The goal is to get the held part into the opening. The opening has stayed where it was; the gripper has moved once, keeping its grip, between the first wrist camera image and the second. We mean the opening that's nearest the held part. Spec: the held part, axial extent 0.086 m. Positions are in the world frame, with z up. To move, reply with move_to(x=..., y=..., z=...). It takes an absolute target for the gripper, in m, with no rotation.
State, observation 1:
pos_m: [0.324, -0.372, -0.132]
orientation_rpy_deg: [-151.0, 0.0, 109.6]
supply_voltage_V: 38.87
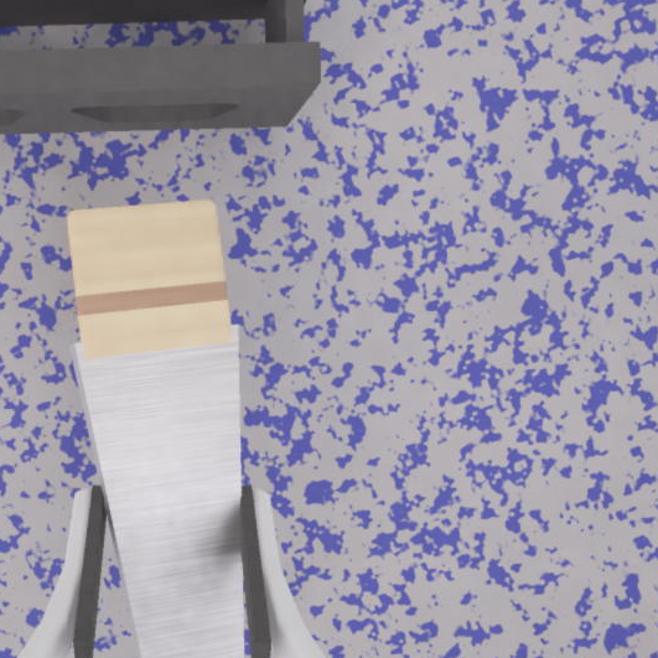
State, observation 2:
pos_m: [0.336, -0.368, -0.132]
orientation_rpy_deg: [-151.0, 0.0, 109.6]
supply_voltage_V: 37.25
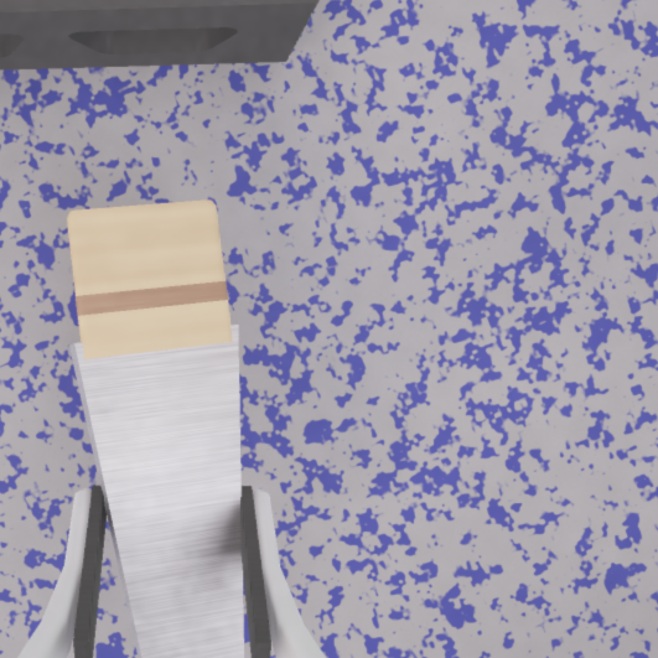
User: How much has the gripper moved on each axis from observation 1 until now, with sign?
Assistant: [0.012, 0.004, 0.000]

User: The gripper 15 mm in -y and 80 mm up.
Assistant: move_to(x=0.336, y=-0.383, z=-0.052)
